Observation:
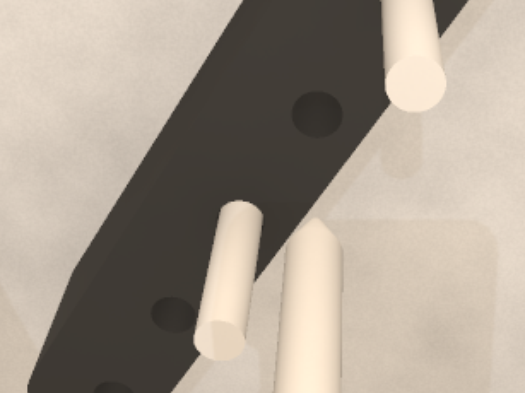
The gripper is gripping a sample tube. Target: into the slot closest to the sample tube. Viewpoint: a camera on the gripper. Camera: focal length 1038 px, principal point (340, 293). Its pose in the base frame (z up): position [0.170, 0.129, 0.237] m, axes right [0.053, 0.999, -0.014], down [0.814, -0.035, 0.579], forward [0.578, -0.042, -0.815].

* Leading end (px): (315, 223)
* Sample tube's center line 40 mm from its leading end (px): (307, 381)
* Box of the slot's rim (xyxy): [291, 91, 342, 137]
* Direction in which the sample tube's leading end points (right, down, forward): [0.01, -0.61, 0.79]
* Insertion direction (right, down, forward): [0.01, -0.58, 0.81]
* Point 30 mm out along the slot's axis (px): (311, 188)
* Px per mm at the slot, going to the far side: 4.5

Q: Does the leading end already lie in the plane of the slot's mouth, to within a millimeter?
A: No
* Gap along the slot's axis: 40.9 mm
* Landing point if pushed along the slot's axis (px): (322, 118)

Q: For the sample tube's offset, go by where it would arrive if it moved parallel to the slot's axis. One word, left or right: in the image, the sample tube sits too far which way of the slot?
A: right

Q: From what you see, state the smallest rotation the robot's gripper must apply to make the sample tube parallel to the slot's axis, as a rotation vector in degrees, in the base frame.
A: [0, -2, 0]

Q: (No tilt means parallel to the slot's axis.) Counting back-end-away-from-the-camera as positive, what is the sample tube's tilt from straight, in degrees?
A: 2 degrees

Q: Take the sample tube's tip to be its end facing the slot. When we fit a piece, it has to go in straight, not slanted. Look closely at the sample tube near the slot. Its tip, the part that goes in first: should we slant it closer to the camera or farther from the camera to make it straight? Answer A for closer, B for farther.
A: B

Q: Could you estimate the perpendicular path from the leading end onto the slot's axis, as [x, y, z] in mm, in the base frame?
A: [-0.8, -1.0, 0.0]

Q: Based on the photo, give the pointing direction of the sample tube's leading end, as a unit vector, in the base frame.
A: [-0.04, 0.00, -1.00]

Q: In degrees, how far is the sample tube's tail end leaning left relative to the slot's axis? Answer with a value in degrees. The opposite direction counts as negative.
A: 0
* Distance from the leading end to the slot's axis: 1.2 mm
